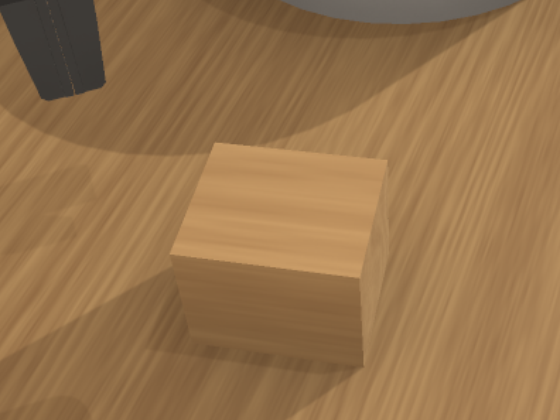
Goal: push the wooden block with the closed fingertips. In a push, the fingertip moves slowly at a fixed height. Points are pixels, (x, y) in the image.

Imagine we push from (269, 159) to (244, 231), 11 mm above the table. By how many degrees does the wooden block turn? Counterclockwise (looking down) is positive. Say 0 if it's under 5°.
24
